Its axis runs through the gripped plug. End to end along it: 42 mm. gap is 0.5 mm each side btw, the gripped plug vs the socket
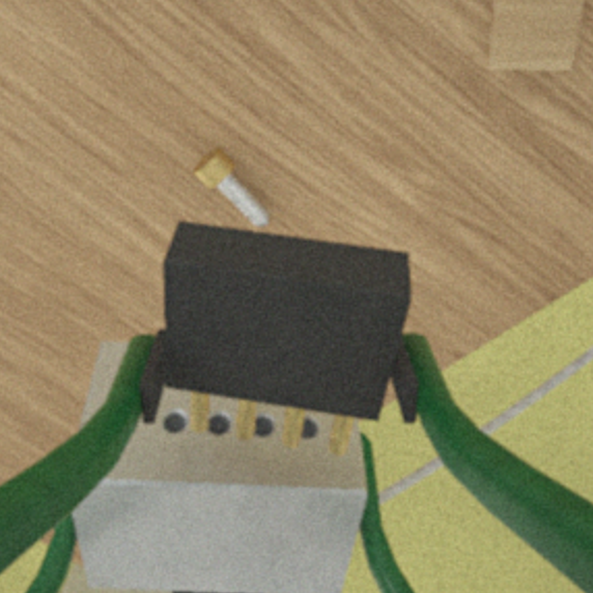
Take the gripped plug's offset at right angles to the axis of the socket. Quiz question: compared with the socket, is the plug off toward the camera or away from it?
Toward it

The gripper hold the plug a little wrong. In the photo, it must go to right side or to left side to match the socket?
Left side

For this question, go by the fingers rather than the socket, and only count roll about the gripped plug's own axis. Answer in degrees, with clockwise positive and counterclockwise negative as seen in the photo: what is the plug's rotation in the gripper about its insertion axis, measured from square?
+7°

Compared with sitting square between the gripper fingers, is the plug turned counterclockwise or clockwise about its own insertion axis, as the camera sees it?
Clockwise

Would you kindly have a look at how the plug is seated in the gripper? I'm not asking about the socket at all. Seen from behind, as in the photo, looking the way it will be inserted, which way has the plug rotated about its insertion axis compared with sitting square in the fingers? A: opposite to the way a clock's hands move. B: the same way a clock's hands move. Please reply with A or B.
B

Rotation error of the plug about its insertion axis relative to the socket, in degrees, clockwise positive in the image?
+7

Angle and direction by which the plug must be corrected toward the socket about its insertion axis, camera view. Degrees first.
7° counterclockwise
